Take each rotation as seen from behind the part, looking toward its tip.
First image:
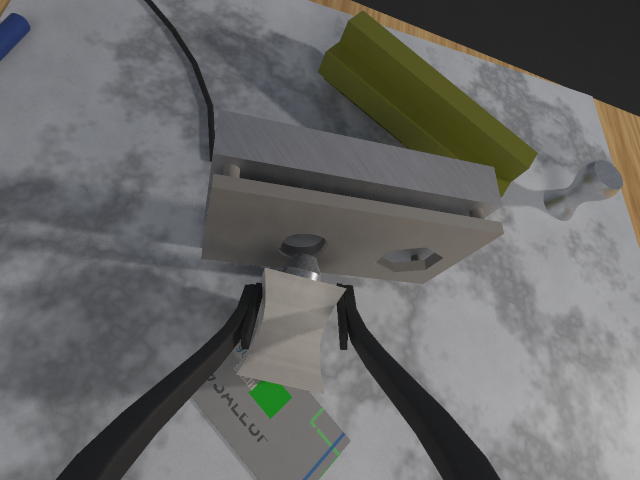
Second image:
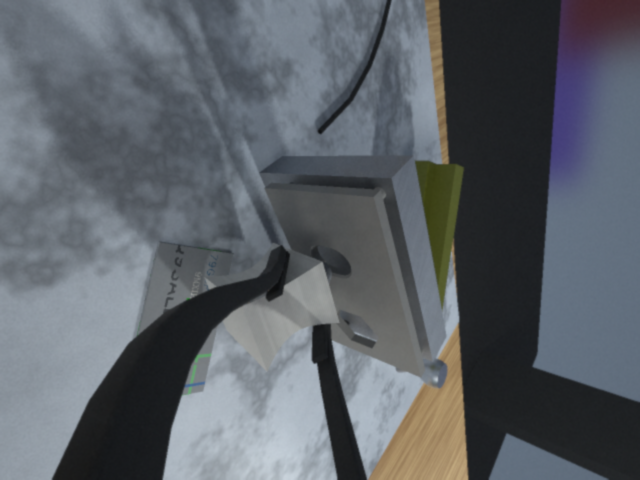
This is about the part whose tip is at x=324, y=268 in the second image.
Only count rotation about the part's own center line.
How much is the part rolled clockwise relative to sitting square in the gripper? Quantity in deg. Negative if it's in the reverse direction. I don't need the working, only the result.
11
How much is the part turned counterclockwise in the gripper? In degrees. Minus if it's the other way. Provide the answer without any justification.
-11
